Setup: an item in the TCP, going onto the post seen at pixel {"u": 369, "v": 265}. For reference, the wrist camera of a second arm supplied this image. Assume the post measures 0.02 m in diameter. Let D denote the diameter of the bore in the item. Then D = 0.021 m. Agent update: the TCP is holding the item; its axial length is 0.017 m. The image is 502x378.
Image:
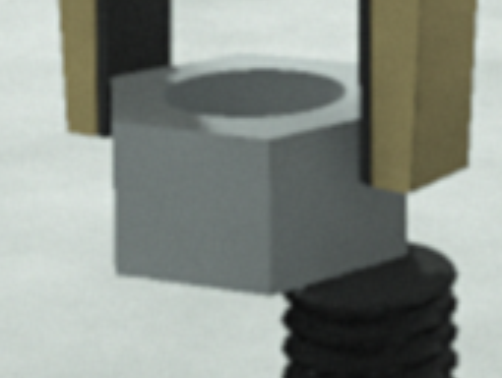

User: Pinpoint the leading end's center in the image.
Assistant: (256, 237)
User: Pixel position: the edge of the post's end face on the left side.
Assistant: (287, 267)
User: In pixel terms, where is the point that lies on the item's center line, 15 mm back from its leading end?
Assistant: (254, 109)
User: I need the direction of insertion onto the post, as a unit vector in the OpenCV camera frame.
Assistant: [0.00, 1.00, 0.07]
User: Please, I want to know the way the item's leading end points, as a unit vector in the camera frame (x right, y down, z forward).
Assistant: [0.00, 1.00, 0.09]
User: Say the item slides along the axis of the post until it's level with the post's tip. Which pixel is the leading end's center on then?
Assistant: (256, 241)
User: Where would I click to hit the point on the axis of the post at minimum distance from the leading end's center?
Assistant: (369, 260)
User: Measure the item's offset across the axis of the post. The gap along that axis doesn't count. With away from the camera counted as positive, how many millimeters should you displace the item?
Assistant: -8.9 mm
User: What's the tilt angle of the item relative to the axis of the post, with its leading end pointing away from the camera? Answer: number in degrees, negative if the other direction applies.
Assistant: 1
